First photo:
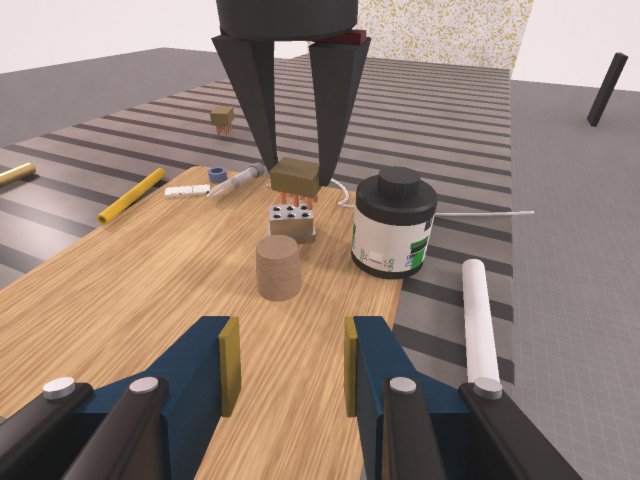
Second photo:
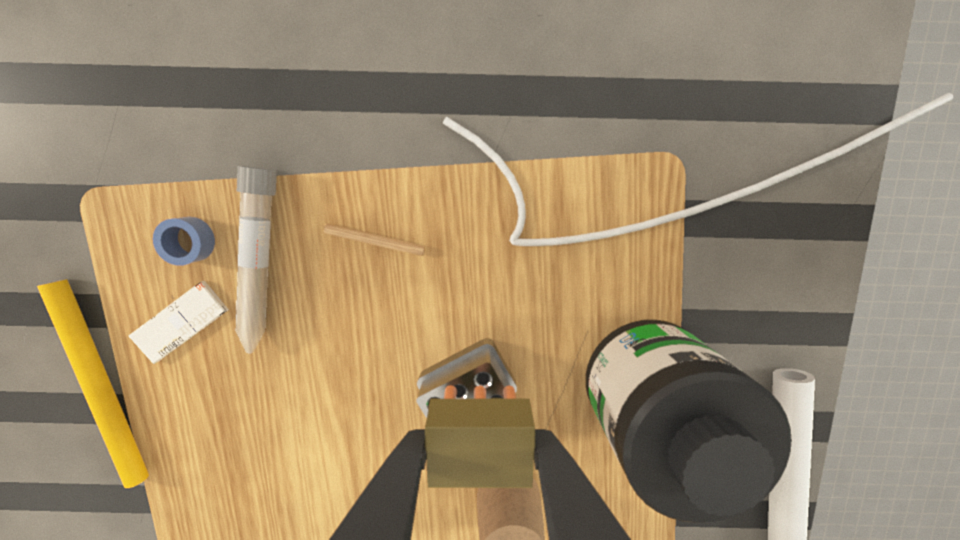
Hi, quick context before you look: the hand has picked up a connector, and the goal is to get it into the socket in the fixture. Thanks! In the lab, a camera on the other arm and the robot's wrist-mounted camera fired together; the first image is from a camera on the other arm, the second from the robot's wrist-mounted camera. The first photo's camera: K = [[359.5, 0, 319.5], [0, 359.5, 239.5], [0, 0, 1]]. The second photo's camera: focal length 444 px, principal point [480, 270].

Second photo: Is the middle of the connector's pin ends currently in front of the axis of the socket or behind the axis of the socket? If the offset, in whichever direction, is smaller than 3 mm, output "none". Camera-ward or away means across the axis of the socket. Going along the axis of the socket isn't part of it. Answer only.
in front

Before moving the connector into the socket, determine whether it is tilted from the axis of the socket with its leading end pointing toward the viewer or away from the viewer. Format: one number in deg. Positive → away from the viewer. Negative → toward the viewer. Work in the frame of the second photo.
-6

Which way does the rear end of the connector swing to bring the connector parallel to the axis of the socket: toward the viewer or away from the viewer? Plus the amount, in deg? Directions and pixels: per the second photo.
6° toward

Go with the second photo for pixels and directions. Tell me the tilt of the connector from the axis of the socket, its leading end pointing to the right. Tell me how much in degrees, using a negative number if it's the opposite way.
0

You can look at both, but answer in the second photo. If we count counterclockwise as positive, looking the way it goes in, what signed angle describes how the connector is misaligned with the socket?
-29°

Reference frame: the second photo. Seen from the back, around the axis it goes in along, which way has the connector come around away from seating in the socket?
Clockwise
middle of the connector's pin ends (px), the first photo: [299, 201]
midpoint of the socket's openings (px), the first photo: [290, 211]
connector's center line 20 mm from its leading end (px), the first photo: [298, 181]
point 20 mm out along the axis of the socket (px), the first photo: [290, 190]
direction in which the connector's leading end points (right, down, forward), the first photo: [0.01, 0.76, 0.65]
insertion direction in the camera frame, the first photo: [-0.02, 0.82, 0.57]
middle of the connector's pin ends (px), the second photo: [479, 403]
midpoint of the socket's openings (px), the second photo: [465, 403]
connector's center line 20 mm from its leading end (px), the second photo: [479, 434]
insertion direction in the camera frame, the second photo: [0.00, -0.20, 0.98]
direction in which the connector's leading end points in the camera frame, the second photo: [0.00, -0.29, 0.96]
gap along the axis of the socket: 8.6 mm
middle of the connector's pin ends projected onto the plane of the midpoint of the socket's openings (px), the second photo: [480, 393]
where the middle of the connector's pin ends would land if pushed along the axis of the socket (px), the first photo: [299, 210]

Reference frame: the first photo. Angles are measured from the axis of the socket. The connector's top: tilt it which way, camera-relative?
Away from the camera.

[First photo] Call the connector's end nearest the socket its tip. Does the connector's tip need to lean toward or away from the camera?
It needs to lean toward the camera.

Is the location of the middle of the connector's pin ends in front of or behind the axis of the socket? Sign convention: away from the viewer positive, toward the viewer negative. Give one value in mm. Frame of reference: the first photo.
1.5
